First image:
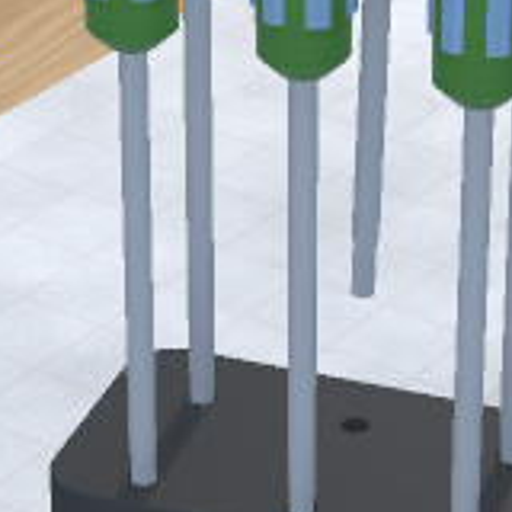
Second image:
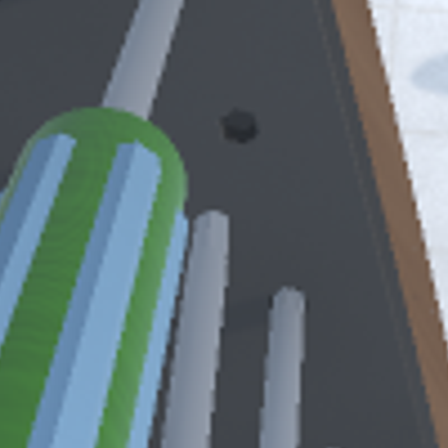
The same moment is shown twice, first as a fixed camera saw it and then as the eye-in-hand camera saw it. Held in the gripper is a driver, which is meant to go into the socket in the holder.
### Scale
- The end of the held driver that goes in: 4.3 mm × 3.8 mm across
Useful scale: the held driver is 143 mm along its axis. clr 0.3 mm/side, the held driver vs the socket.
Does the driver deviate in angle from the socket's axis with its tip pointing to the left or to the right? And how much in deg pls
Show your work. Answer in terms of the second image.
Tip at (212, 224)
30 mm back along its center line: (196, 352)
If it were straight, that would be at (192, 346)
The difference has a component of 4.7 px to the right
At about 9.86 px/mm, that's 4.7 / 9.86 = 0.5 mm
Its tail end leans asin(0.5 / 30) = 1° that way, so its tip points to the left
=> Left, 1°
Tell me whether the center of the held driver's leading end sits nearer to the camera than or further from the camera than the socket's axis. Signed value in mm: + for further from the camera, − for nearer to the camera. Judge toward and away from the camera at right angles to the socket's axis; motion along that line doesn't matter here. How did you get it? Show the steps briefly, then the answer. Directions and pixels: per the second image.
The second image: tip at (212, 224), socket at (238, 127)
The first image: tip at (362, 292), socket at (354, 425)
Let g be the gap along the axis, d the offset away from the second image's camera, and s the offset to the right in the second image
s ≈ -1.1 mm
In the second image it looks 11.8 mm out along the axis: 0.37 g + 0.93 d + 0.01 s = 11.8
In the first image it looks 21.1 mm out along the axis: 0.85 g - 0.35 d + 0.4 s = 21.1
Solving: g = 26.3 mm, d = 2.2 mm
=> +2.2
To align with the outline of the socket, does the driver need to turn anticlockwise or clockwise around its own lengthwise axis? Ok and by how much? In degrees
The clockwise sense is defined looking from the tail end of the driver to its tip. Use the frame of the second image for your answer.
Unclear from this view: probably between 7° anticlockwise and 41° anticlockwise. I'd look again from closer, or from another side.
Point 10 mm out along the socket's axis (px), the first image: (355, 372)
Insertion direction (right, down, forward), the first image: [-0.01, 0.84, 0.54]
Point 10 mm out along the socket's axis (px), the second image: (234, 156)
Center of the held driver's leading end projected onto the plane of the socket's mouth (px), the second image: (227, 142)
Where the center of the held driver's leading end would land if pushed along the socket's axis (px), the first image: (360, 432)
